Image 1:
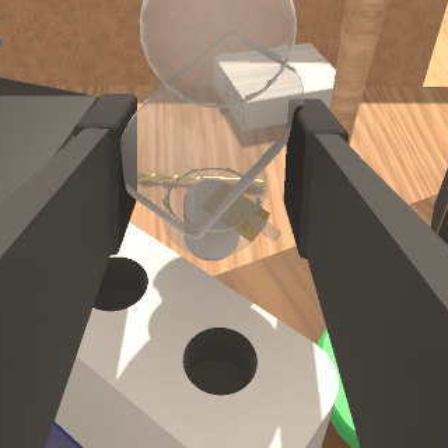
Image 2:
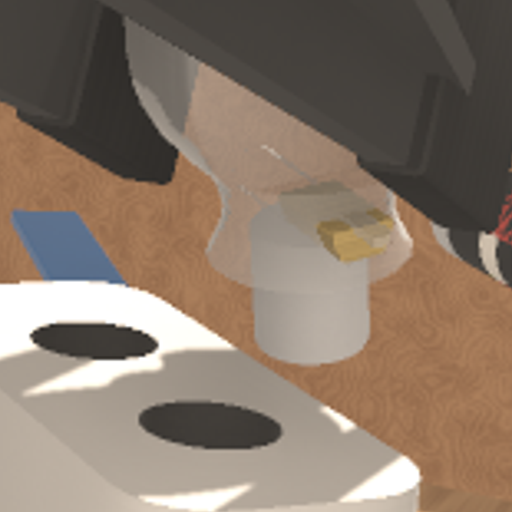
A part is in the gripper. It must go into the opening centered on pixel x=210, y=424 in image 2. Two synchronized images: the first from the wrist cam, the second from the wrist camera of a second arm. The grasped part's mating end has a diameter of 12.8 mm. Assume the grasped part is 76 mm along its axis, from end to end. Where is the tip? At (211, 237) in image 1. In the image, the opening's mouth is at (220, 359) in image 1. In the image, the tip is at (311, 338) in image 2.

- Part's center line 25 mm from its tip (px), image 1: (213, 175)
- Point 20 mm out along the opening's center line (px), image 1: (227, 294)
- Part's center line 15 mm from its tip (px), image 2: (308, 217)
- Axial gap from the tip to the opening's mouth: 1.6 mm
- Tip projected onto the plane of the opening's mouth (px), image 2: (310, 352)
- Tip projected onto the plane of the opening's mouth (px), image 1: (211, 242)
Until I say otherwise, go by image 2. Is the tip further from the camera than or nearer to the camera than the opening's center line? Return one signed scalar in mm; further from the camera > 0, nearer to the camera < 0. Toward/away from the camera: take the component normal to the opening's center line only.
28.6
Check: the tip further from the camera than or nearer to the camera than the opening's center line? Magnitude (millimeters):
Further, 28.6 mm
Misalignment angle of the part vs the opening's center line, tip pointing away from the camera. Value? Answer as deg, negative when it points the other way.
12
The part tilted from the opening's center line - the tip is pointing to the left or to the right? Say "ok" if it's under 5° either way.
Right
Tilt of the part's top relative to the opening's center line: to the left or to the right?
Left
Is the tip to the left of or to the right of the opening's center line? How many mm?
Right, 9.8 mm
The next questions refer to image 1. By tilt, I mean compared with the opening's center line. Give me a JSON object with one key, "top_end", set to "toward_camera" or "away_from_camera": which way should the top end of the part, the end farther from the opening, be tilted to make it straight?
{"top_end": "away_from_camera"}
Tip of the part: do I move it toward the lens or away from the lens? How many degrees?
Toward the lens, 14°
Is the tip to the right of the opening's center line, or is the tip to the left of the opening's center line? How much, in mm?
Left, 4.0 mm
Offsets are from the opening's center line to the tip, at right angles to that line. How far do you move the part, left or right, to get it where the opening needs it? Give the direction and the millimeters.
4.0 mm right
